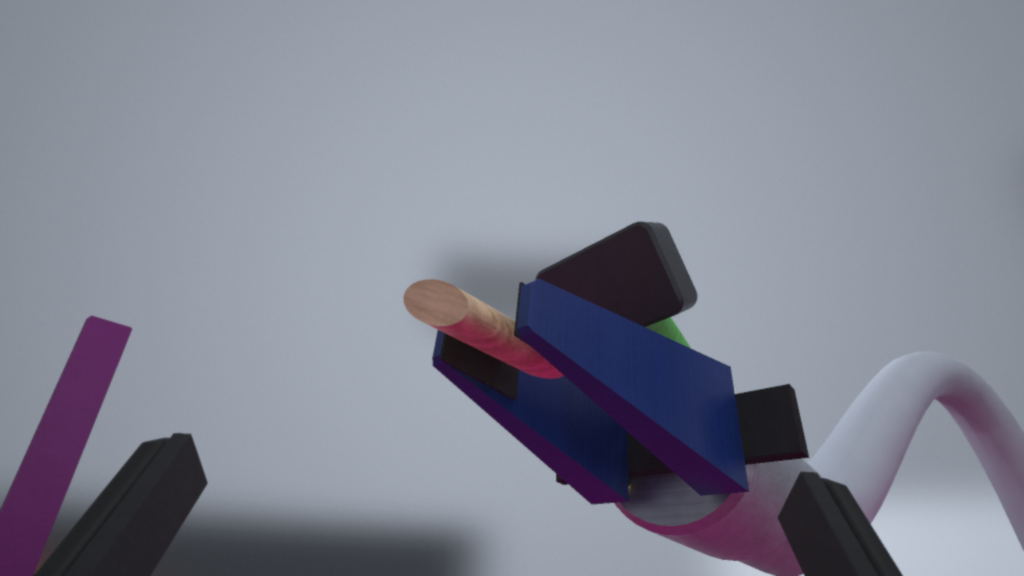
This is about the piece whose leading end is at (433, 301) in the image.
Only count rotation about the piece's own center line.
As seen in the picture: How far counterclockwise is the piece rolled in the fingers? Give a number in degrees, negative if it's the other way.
-30

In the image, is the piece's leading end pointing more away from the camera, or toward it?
Toward
